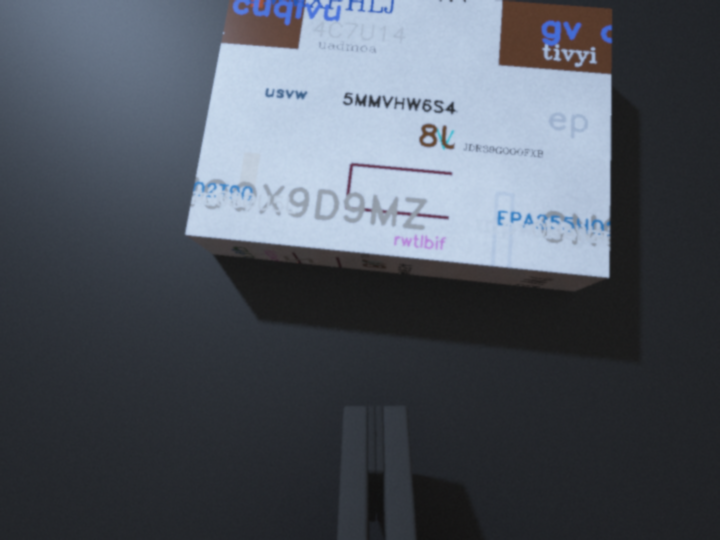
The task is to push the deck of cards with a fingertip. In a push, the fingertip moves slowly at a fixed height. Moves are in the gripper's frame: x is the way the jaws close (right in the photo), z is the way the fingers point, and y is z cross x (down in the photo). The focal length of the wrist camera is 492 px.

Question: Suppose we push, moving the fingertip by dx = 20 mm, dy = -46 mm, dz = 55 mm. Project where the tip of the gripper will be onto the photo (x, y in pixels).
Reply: (455, 125)

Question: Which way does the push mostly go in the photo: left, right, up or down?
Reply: up

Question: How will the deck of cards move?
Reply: It slides, and turns counterclockwise by about 20° (seen from above).
